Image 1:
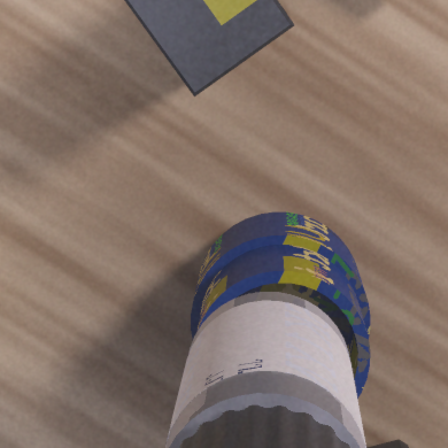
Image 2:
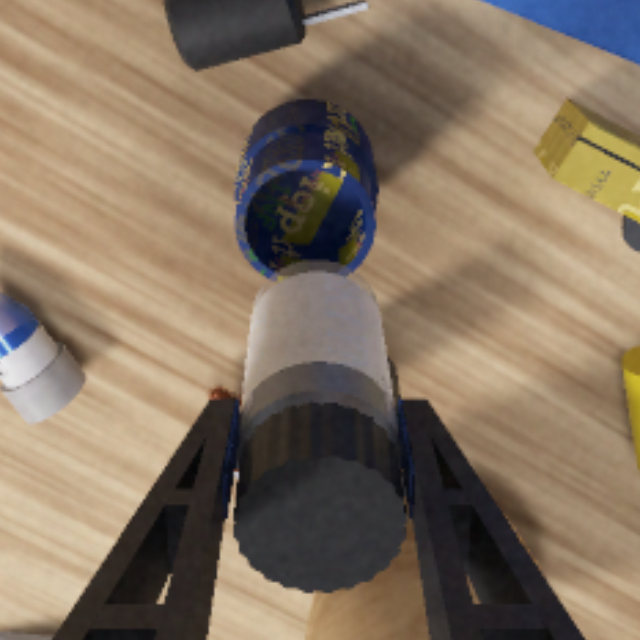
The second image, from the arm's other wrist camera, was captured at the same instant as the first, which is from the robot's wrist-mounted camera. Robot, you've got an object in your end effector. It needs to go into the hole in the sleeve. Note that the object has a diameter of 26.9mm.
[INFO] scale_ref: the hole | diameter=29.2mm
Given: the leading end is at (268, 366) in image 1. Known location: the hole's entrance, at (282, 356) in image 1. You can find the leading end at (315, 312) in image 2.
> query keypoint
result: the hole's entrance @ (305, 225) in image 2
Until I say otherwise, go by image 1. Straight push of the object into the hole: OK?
Not yet. Shift the object 2.4 mm right and 7.9 mm to the far side. Then guide it straight in.
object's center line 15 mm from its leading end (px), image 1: (267, 401)
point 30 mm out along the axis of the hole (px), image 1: (284, 420)
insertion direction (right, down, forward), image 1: [0.00, -0.14, 0.99]
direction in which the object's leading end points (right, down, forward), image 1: [0.01, -0.14, 0.99]
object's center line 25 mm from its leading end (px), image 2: (317, 383)
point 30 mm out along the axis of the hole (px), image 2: (303, 288)
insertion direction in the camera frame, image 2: [0.00, -0.34, 0.94]
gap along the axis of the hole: 26.3 mm
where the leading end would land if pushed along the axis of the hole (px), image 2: (316, 255)
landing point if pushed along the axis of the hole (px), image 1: (268, 317)
